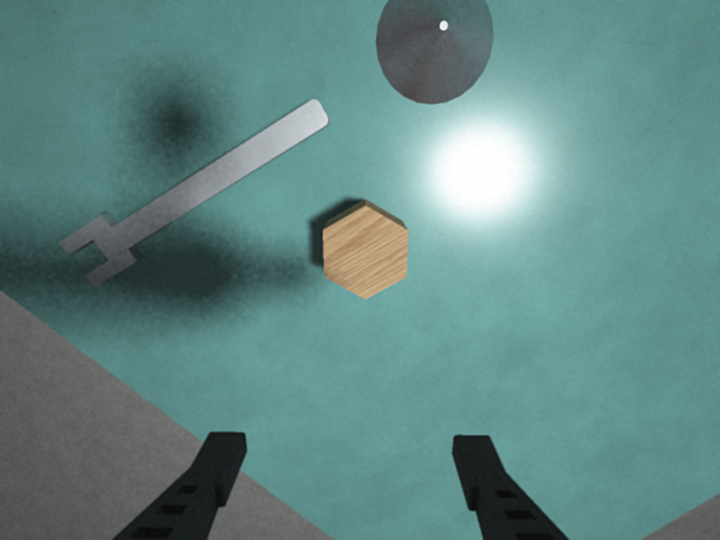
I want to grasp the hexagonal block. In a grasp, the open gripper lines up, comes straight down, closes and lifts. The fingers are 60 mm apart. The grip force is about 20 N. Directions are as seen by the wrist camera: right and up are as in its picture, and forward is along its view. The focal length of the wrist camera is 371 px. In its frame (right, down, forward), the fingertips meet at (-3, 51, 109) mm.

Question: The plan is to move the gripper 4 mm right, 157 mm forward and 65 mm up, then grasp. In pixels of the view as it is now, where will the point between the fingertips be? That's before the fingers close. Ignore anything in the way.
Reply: (361, 250)

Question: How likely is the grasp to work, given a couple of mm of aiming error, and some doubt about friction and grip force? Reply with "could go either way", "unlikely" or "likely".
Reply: could go either way

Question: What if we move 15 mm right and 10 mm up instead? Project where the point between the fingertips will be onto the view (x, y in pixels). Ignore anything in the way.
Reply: (401, 407)

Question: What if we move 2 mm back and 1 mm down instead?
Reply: (349, 450)

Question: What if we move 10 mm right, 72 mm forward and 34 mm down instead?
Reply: (374, 443)

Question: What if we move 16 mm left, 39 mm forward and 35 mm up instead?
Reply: (311, 309)

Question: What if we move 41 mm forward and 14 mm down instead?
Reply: (352, 430)

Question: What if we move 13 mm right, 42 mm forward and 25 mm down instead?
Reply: (383, 454)
